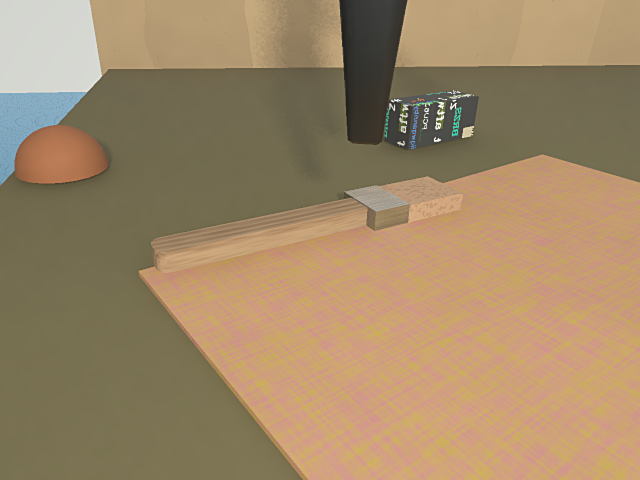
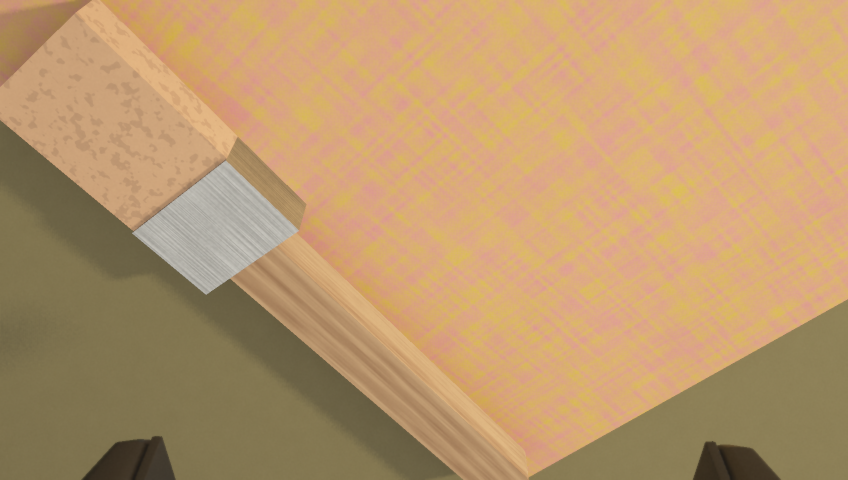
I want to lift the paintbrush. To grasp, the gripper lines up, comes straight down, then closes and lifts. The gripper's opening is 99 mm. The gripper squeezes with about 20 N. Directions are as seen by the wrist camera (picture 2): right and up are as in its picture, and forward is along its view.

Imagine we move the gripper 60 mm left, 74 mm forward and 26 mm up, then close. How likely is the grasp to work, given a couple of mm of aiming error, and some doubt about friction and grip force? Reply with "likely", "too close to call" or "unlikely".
likely

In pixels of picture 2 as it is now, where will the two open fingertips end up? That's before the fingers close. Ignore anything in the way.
[54, 291] and [394, 293]

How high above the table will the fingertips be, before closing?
6 mm

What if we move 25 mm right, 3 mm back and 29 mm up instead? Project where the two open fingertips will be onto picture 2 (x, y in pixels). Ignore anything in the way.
[299, 305] and [839, 309]

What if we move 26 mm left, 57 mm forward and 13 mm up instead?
[148, 346] and [517, 349]

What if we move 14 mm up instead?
[170, 381] and [696, 386]

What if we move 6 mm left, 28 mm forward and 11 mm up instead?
[188, 372] and [624, 376]

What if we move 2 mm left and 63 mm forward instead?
[245, 388] and [603, 391]

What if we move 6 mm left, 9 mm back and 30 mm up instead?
[120, 300] and [684, 304]
